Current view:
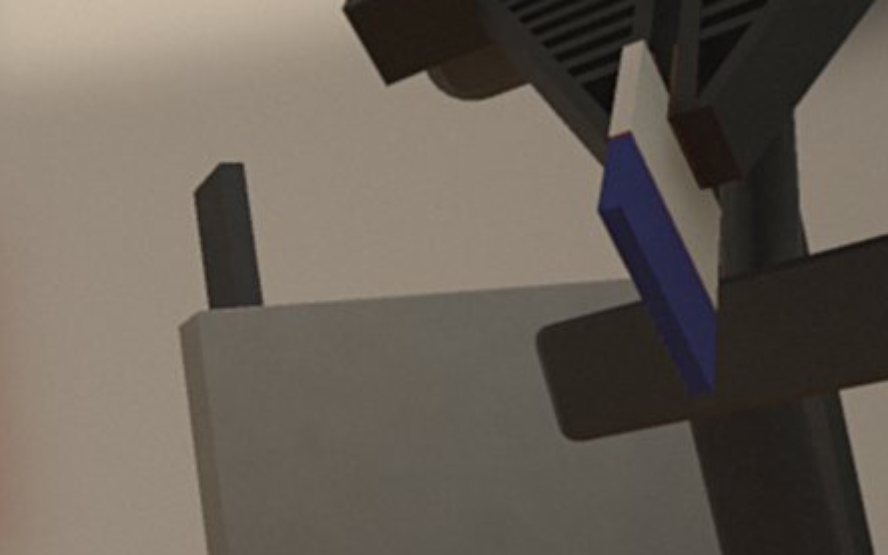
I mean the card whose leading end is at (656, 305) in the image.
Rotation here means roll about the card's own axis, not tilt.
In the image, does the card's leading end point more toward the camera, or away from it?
Toward
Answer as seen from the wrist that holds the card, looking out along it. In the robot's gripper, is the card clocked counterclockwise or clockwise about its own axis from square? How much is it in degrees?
0°
